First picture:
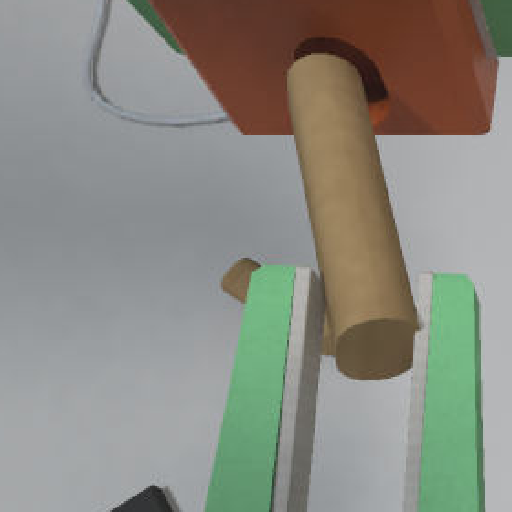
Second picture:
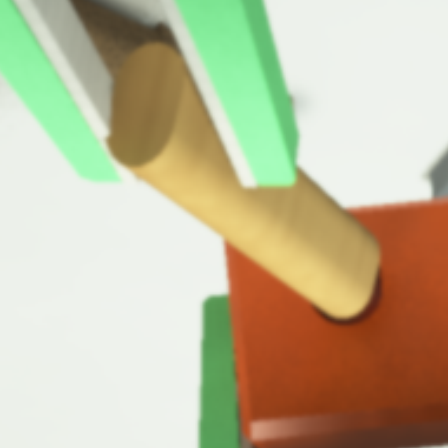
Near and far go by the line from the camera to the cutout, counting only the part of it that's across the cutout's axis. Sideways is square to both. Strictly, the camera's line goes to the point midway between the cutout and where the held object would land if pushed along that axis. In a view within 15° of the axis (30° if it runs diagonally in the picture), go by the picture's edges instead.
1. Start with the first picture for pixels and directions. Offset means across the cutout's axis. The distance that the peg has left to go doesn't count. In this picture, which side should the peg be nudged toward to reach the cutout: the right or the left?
It should be nudged toward the right.
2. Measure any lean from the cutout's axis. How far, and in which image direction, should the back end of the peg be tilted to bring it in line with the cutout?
16.6° to the left
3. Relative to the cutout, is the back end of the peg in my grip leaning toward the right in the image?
Yes
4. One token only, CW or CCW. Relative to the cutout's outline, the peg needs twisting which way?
CCW
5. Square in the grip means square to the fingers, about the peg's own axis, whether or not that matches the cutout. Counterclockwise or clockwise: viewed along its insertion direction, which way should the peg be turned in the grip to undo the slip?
It should be turned counterclockwise in the grip.
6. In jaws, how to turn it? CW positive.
-14.5°
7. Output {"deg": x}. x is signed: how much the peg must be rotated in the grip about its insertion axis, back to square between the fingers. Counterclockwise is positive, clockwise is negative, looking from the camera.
{"deg": 14.5}
